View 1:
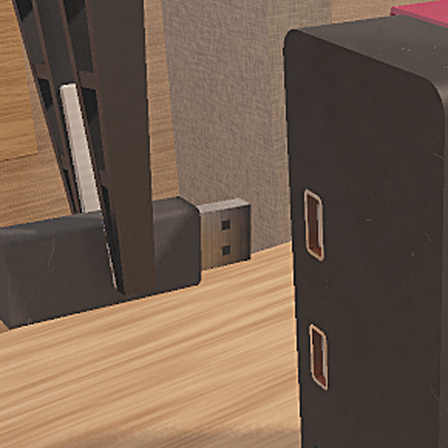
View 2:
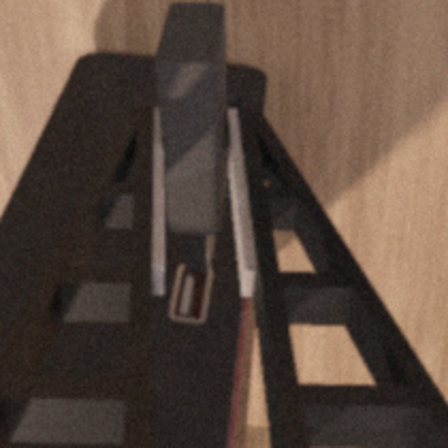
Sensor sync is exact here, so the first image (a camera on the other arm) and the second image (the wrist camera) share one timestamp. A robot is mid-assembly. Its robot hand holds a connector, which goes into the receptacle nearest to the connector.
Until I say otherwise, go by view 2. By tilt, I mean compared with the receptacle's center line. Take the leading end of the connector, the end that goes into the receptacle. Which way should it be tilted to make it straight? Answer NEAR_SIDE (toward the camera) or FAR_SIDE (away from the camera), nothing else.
NEAR_SIDE
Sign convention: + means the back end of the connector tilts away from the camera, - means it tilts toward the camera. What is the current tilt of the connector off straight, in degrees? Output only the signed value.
-4
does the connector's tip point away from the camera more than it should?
yes
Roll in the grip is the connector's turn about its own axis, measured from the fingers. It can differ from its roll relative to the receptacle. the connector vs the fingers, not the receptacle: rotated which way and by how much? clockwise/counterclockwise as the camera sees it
clockwise, 9°
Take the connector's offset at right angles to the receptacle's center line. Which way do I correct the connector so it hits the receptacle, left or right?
left
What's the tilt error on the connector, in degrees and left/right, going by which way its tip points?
3° right
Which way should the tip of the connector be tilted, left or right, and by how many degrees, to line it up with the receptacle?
Left, 3 degrees
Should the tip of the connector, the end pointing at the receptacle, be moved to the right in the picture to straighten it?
No
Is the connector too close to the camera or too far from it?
Too close
